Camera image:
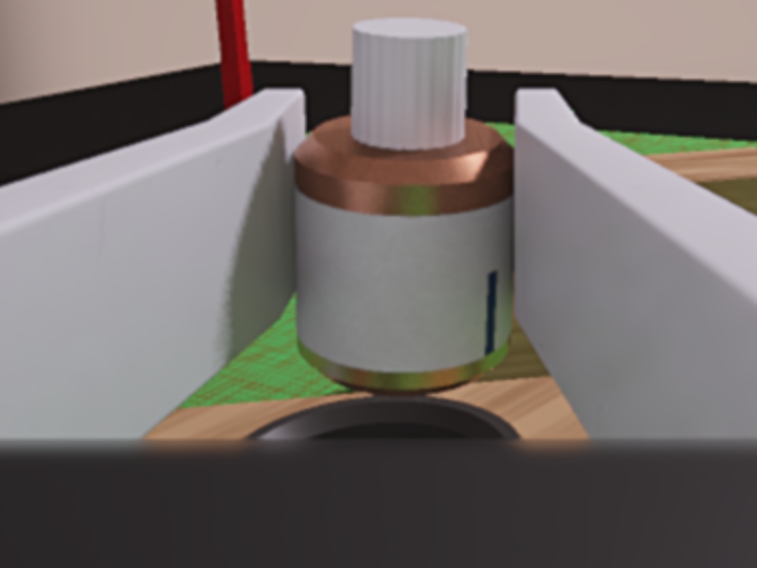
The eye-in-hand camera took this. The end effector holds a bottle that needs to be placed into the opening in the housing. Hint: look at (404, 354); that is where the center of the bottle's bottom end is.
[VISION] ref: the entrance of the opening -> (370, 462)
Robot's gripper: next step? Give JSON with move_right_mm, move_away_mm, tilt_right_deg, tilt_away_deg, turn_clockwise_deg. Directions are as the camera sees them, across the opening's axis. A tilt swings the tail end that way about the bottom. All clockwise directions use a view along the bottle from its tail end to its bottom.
{"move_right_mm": -4.9, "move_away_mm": -3.4, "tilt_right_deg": -4, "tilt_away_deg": 4, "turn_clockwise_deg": 0}
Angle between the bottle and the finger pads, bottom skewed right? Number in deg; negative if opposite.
-3
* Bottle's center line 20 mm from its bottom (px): (407, 192)
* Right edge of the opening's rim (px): (491, 448)
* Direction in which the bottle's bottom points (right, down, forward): [-0.05, 0.96, 0.27]
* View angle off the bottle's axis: 64°
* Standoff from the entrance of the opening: 12 mm
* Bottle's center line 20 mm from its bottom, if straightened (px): (393, 189)
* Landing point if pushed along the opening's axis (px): (410, 444)
